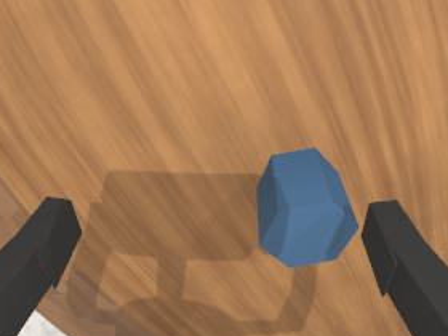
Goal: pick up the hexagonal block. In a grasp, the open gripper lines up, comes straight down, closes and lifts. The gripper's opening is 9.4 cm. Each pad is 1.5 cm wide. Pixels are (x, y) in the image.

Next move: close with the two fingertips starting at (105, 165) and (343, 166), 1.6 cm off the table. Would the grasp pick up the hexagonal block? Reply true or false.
false
